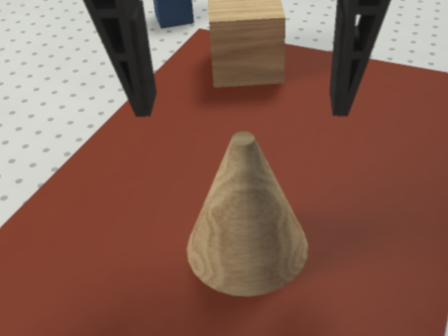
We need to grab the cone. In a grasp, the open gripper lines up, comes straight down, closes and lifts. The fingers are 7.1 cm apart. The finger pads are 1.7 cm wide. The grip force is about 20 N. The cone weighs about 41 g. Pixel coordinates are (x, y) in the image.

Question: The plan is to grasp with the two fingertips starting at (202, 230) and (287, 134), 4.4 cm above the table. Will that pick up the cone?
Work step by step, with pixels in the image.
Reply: Way in: clear.
The fingers overlap it by 2.2 cm from their tips.
Width at the pads: 2.4 cm
Once gripped, the pads press on it about 20° from head-on.
Weight: about 41 g
Center of mass: (246, 218), 0.1 cm horizontally from the middle of where it's gripped
The pads can hold that.
Answer: Yes.
